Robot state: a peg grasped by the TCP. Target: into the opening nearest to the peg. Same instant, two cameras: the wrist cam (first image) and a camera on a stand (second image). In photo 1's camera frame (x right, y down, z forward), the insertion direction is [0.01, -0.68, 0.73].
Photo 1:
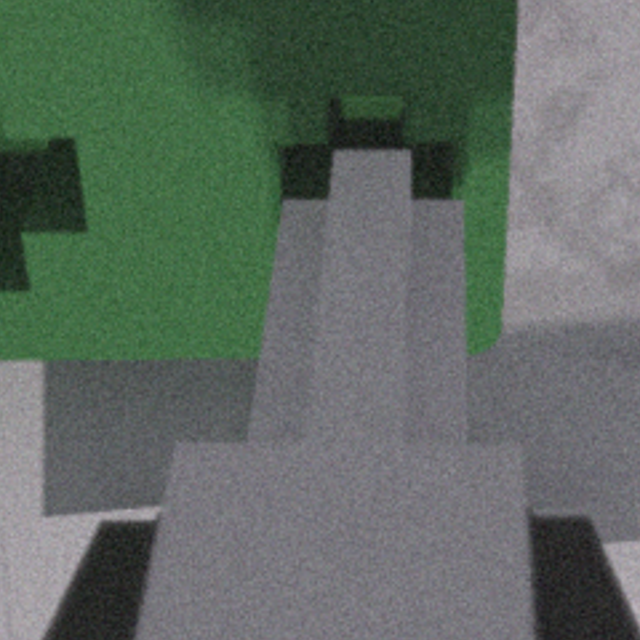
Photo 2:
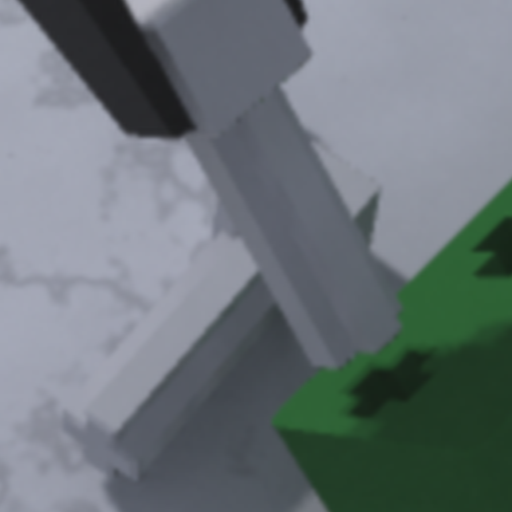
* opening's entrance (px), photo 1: (366, 182)
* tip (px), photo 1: (373, 229)
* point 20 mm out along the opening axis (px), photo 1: (366, 269)
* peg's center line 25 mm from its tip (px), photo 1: (366, 347)
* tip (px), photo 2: (360, 341)
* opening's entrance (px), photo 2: (388, 380)
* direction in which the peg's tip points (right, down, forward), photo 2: [0.47, 0.84, 0.26]
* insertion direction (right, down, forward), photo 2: [0.50, 0.82, 0.26]
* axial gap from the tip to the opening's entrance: 11 mm
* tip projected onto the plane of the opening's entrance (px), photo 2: (386, 383)
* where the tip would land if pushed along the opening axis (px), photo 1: (373, 182)

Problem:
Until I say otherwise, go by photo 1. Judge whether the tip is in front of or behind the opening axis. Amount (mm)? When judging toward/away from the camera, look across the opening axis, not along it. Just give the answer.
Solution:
0 mm

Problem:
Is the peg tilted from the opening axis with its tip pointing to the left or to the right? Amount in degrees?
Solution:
2° right

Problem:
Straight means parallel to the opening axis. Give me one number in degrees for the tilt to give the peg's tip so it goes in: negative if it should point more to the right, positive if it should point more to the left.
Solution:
+2°
